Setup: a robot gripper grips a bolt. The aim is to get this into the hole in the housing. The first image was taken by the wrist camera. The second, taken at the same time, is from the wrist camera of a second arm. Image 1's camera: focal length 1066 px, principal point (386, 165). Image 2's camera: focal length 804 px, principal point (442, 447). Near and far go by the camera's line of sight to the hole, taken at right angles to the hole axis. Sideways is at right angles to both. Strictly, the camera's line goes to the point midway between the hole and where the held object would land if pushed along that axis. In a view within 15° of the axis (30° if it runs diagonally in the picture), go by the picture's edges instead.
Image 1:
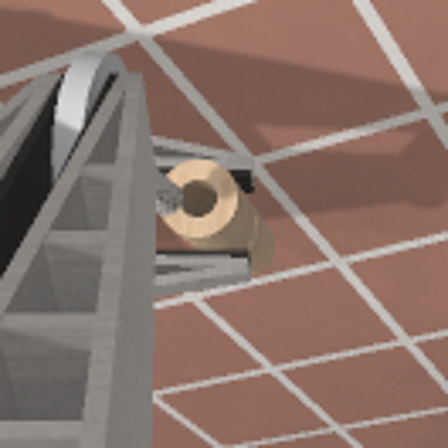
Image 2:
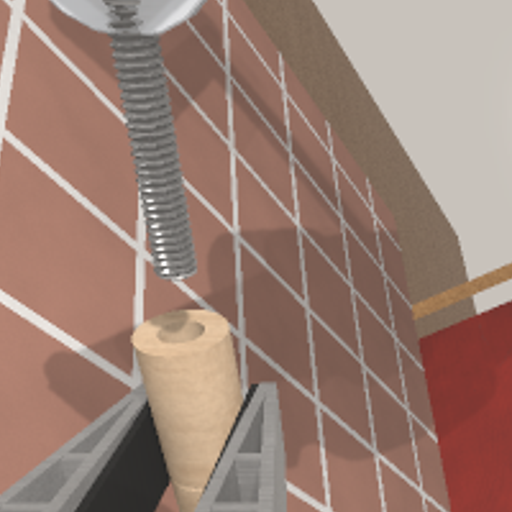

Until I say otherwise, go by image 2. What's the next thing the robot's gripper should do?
Tilt the bolt's rear end 2° left, pivoting on its tip. Shift the bolt 1.3 mm left and 3.8 mm farther from the camera. Then push it straight in.
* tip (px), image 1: (166, 199)
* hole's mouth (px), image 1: (197, 198)
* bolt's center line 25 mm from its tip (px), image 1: (129, 170)
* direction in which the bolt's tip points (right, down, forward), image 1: [0.01, 0.20, 0.98]
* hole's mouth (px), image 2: (181, 331)
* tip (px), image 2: (176, 271)
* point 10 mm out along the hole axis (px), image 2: (166, 271)
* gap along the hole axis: 11.3 mm
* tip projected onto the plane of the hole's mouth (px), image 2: (192, 342)
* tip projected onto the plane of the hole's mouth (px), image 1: (180, 211)
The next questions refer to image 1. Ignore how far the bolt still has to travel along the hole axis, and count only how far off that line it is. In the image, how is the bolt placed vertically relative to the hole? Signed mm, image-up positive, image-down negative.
-2.5 mm
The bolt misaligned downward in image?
Yes
